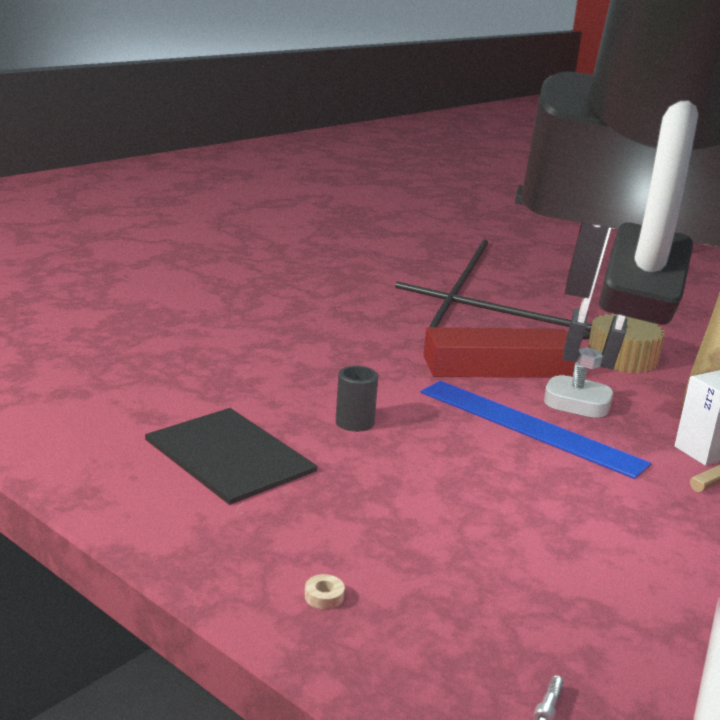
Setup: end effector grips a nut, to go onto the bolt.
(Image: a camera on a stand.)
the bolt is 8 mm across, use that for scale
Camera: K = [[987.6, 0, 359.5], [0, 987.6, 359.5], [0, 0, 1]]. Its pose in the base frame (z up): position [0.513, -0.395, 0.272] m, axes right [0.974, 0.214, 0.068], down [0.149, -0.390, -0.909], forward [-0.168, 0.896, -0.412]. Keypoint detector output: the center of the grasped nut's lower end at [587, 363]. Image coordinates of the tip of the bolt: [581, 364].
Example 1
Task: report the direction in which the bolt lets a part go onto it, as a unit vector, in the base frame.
[0.00, 0.00, -1.00]

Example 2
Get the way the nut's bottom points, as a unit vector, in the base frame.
[-0.05, 0.04, -1.00]

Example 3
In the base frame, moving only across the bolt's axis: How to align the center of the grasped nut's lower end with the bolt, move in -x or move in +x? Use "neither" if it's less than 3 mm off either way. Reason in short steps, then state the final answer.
Move right ≈ -3.6 mm, along [1.00, -0.06, 0.00]
Move away from the camera ≈ 36.3 mm, along [0.06, 1.00, 0.00]
x: -3.6 × 1.0 + 36.3 × 0.06 = -1.4 mm
=> neither

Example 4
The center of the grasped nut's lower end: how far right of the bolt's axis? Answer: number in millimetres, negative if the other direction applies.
+3.6

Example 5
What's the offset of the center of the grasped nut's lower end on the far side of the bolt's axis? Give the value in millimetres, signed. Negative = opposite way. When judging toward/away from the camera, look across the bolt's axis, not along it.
-36.3

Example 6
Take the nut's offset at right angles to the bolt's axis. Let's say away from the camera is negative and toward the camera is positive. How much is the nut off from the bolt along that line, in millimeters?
+36.3 mm
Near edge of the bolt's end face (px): [581, 366]
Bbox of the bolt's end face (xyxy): [575, 361, 587, 366]
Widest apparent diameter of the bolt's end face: 13 px
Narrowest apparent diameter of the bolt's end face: 5 px
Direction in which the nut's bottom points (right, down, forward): [-0.11, 0.88, 0.46]
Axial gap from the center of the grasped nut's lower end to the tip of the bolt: 16.5 mm
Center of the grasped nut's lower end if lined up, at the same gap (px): [585, 339]
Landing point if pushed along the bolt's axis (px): [583, 388]
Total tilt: 4 deg
